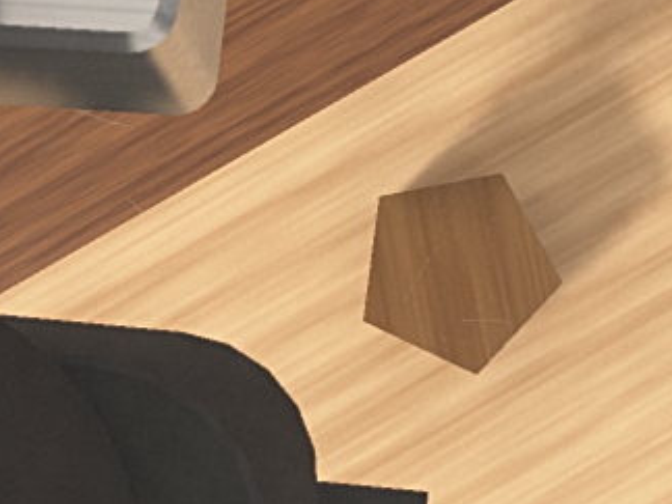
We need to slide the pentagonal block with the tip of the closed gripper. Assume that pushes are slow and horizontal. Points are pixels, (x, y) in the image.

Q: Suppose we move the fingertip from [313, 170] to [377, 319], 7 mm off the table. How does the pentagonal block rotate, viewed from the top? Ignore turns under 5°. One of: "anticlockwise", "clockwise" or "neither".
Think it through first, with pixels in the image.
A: In the image, it goes mostly down.
The center of mass is at [458, 268].
The push's line passes left of the center of mass.
Pushing down, left of the center of mass, turns it counterclockwise.
Answer: anticlockwise
